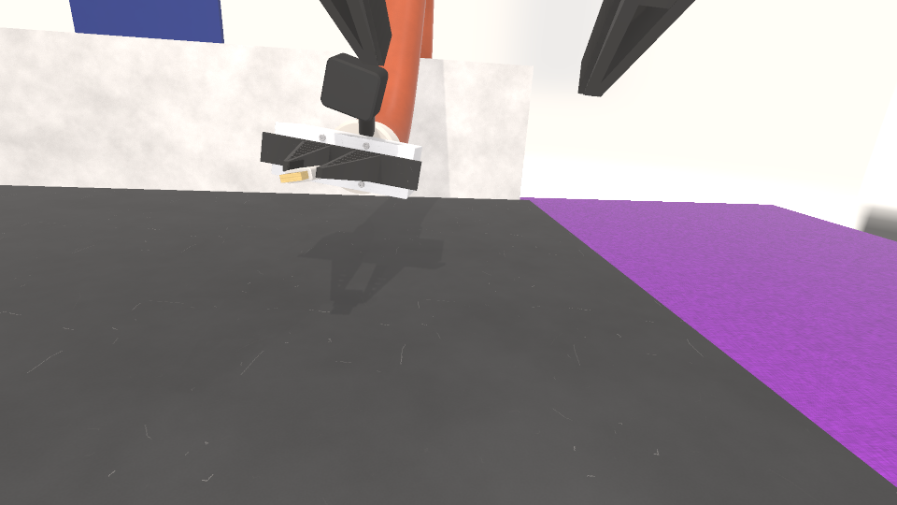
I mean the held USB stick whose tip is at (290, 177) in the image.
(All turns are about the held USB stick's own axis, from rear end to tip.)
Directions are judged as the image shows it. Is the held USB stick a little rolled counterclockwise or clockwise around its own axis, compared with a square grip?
Counterclockwise
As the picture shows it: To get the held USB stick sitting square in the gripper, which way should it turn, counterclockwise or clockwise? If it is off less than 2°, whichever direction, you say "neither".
Clockwise
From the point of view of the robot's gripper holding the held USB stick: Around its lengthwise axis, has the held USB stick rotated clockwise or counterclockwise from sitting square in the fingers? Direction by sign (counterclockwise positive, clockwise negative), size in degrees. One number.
-17
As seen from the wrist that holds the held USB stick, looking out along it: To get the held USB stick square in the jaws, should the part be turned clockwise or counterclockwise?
Counterclockwise
